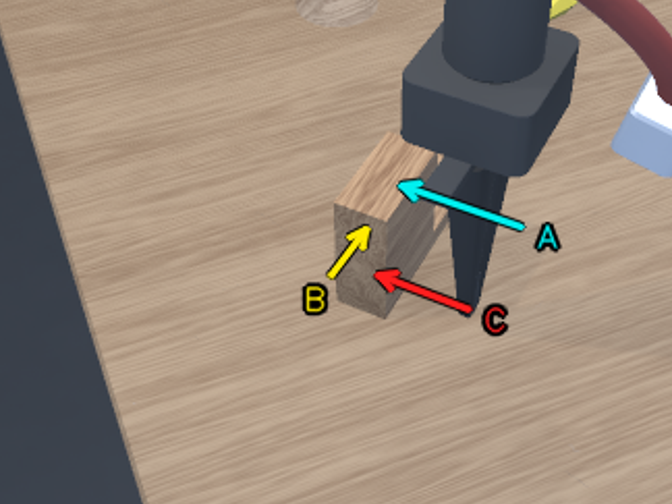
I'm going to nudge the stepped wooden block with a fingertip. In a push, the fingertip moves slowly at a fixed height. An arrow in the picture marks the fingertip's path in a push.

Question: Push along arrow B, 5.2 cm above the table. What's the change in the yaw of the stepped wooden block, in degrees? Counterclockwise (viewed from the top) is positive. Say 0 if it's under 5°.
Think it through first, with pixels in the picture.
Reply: The push goes from [331, 275] to [366, 229].
In the picture, it goes mostly up.
The center of mass is at [397, 217]. Projected to the push's height, it's at [398, 186].
The push's line passes through the center of mass.
Pushing up, through the center of mass, slides it with almost no turn.
Answer: 0
